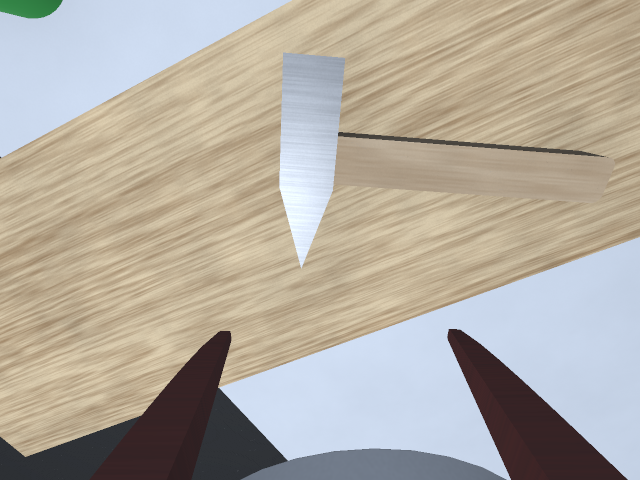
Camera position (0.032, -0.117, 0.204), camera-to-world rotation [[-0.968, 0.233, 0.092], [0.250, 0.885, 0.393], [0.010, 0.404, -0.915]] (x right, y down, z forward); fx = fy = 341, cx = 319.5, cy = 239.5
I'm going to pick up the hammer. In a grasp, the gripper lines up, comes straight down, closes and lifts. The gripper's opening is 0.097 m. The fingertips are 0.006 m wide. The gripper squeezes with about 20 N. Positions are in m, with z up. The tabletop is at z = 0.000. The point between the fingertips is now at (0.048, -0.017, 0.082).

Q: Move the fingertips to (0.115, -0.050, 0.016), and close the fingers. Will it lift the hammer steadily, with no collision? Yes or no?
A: No

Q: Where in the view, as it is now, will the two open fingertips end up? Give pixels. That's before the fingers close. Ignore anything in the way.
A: (130, 244) and (291, 243)

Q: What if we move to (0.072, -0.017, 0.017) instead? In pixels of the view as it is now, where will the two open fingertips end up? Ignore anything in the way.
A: (218, 275) and (373, 274)

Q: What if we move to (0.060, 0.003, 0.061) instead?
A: (230, 344) and (414, 342)

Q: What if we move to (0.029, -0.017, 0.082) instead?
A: (271, 325) and (490, 324)

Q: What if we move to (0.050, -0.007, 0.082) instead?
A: (235, 353) and (446, 351)

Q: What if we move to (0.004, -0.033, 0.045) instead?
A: (316, 247) and (504, 246)

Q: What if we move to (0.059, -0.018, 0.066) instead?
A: (216, 317) and (414, 316)

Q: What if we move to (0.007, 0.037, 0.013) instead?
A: (338, 318) and (479, 316)

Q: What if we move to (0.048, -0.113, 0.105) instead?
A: (86, 118) and (442, 117)
